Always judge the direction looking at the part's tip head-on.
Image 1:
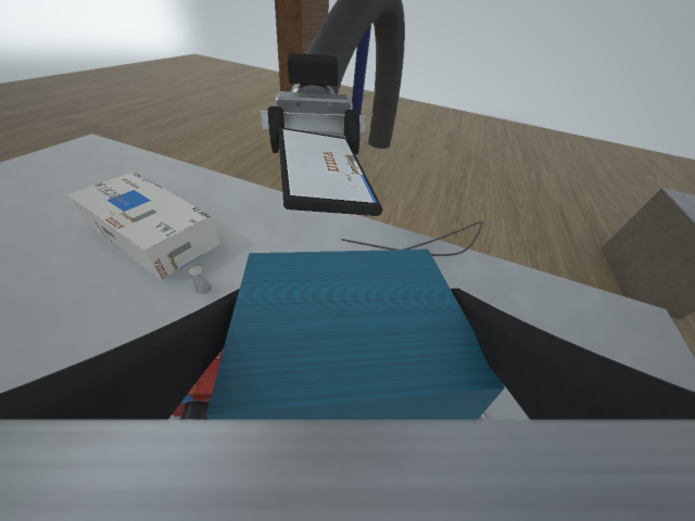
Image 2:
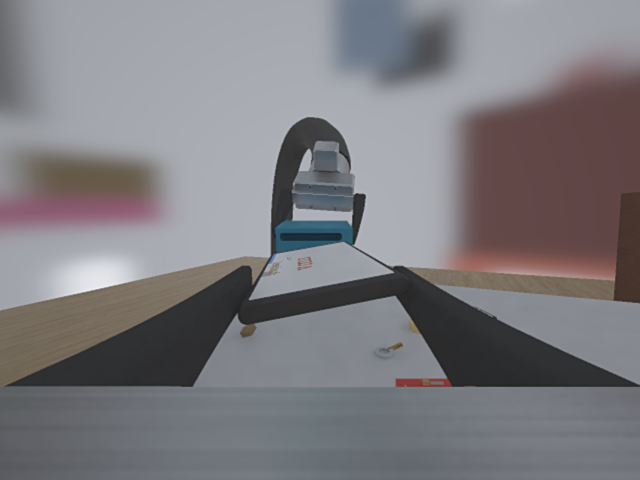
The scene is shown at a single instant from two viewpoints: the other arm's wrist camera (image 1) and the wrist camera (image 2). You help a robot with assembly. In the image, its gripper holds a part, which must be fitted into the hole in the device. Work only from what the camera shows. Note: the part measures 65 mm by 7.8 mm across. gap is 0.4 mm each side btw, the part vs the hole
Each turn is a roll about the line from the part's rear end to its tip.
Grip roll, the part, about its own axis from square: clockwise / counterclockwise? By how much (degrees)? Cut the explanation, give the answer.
9° clockwise
